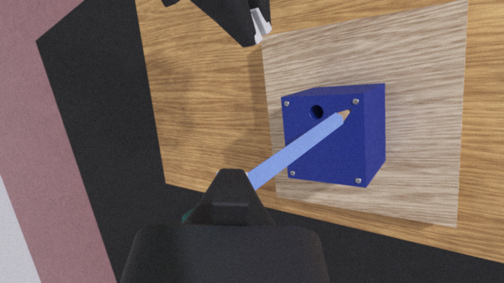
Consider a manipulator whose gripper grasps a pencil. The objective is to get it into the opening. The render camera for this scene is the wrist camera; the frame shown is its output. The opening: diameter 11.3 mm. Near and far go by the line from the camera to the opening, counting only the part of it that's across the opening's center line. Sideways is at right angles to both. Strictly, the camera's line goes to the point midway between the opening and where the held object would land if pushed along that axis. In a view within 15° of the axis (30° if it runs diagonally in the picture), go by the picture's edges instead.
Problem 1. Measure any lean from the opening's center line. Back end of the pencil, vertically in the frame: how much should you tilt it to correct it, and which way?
4°, up

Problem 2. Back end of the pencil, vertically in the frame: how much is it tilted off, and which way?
4°, down

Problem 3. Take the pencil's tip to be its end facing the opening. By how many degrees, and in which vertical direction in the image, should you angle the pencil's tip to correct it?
4° down

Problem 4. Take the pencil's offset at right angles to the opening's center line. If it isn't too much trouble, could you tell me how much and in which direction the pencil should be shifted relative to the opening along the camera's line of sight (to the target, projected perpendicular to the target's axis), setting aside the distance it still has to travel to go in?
28.3 mm away from the camera

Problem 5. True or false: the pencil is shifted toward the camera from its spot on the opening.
True

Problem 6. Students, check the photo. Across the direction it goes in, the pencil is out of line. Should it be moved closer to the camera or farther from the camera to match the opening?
Farther

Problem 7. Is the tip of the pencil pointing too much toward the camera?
Yes

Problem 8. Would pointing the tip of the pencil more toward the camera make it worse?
Yes

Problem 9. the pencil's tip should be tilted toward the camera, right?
no
